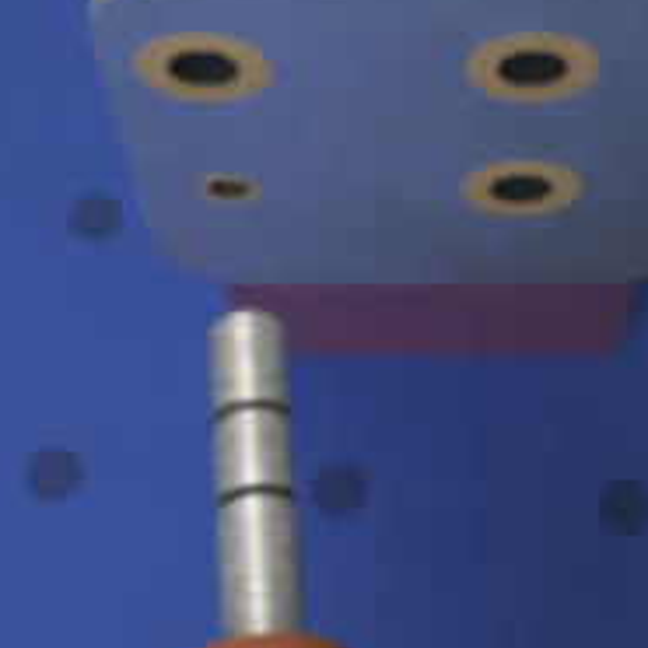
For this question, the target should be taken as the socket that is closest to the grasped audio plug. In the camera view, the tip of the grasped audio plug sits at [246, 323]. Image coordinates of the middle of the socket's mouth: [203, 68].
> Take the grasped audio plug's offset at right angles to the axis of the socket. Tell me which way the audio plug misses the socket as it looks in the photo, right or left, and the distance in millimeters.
Right, 5 millimeters
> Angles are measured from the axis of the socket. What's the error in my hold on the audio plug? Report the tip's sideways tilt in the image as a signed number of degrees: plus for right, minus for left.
-5.1°
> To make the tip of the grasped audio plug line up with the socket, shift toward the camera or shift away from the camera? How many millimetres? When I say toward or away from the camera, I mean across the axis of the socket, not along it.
Away, 1 mm
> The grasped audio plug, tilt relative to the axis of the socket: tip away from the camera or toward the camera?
Away
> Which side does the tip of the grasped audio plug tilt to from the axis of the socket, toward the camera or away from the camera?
Away
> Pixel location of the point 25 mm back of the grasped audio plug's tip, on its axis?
[262, 603]
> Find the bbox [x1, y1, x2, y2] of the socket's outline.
[166, 50, 239, 86]
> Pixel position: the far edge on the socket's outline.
[202, 86]
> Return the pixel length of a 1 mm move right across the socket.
11.1
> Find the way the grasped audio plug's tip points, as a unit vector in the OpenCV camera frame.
[-0.11, -0.80, 0.59]
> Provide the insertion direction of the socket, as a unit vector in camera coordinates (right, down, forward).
[0.00, -0.88, 0.47]
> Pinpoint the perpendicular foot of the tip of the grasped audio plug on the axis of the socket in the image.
[185, 323]
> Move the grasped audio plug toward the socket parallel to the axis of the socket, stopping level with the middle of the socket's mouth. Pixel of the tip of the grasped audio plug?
[259, 68]
